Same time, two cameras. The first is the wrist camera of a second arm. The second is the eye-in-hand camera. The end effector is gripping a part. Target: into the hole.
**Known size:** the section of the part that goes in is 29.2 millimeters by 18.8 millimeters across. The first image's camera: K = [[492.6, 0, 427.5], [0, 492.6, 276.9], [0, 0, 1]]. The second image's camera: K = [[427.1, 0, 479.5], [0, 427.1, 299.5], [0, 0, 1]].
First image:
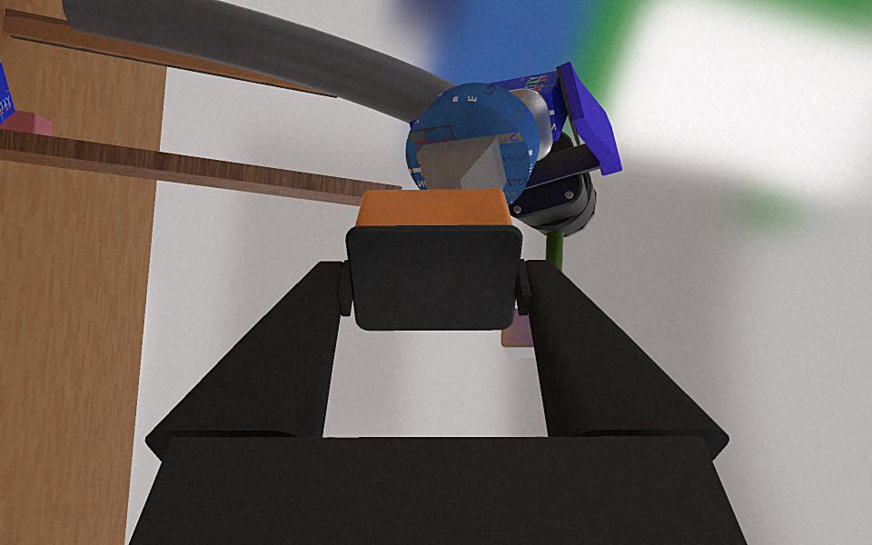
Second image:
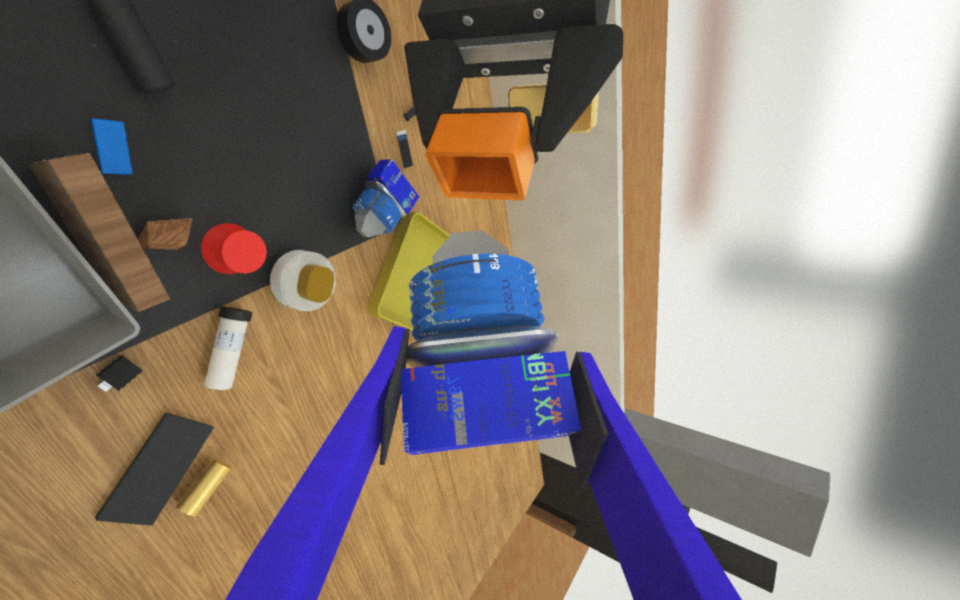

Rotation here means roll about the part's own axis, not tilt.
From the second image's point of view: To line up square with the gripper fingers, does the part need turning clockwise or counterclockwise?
clockwise

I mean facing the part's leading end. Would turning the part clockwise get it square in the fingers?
no
